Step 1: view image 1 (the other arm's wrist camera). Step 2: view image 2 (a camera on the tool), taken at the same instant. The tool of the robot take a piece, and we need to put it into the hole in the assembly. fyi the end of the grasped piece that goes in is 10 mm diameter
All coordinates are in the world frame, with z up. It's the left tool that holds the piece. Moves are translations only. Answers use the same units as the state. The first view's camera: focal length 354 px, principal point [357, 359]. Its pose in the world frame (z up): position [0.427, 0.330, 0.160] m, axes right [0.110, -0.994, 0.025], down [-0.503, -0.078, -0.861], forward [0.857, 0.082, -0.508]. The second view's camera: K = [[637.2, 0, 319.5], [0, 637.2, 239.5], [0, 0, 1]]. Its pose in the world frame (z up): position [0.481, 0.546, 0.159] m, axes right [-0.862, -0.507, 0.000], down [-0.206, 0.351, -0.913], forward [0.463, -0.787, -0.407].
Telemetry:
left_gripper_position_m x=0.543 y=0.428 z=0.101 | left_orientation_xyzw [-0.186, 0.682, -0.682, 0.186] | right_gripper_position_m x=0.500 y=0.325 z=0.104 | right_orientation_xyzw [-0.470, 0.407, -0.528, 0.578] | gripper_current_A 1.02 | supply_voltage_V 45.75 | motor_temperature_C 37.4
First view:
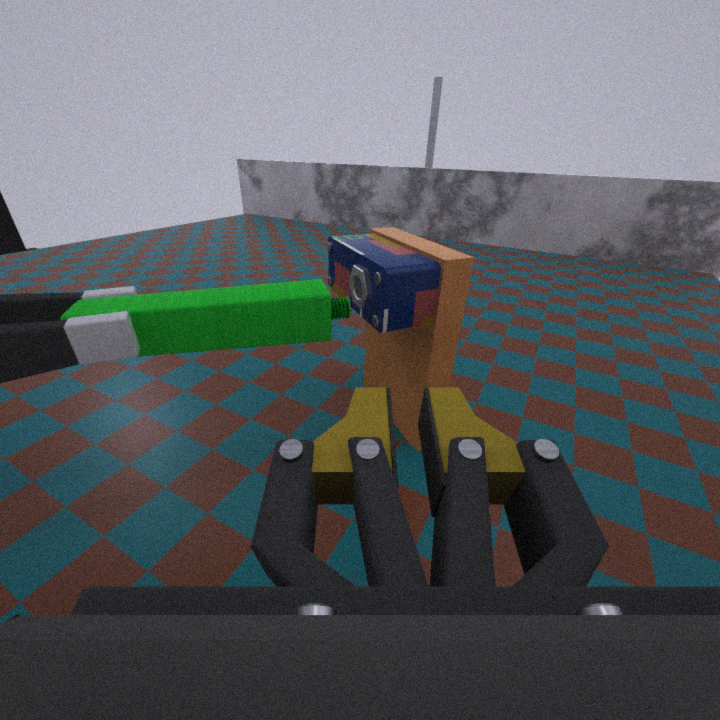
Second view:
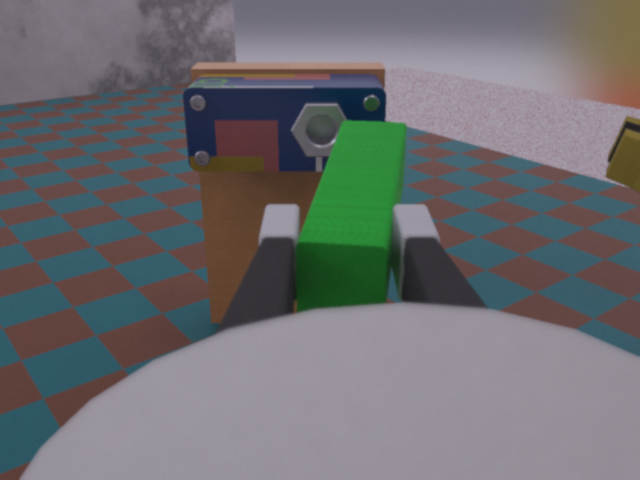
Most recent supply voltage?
45.75 V
